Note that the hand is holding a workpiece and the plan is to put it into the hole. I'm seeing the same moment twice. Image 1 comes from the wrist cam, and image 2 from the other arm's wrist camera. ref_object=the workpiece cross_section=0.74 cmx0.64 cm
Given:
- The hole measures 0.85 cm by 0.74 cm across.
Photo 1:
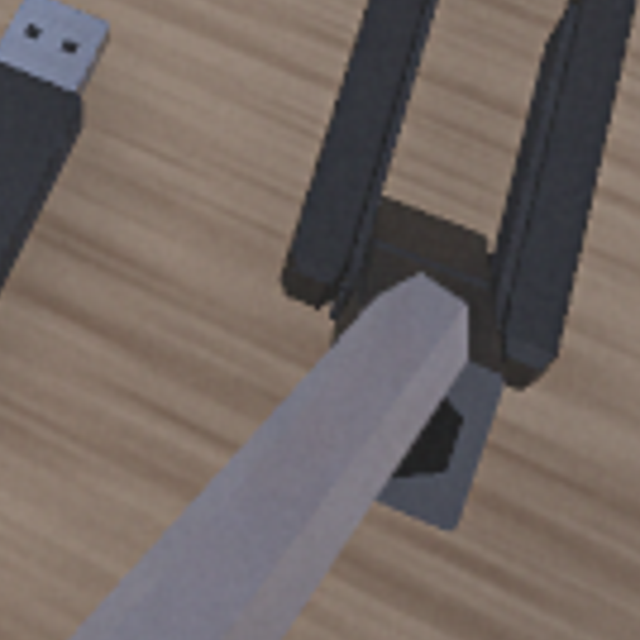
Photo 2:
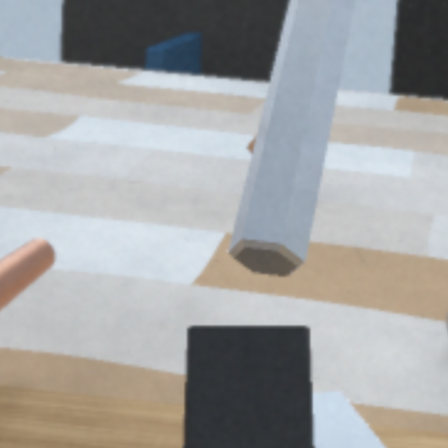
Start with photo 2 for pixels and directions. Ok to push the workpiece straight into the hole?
No. Swing the workpiece's tail end 12° left and 3° to the near side, pivoting on its tip. Twist it 20° clockwise, as seen from its tail end. Shift the workpiece 1.6 mm left and 9.2 mm to the far side. Then guide it straight in.
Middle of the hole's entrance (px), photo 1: x=406, y=425
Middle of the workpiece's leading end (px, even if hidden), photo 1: x=425, y=323
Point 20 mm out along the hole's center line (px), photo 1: x=402, y=547
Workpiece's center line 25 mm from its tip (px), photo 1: x=332, y=443
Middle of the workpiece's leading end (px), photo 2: x=265, y=262
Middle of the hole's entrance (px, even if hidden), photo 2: x=248, y=346
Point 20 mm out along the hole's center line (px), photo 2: x=248, y=162
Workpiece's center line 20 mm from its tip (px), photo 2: x=303, y=87
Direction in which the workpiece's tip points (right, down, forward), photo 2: [-0.21, 0.77, -0.60]
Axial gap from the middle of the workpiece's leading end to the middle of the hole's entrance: 4.9 mm
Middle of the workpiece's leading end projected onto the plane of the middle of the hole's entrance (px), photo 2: x=265, y=314
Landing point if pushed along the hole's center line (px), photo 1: x=425, y=301
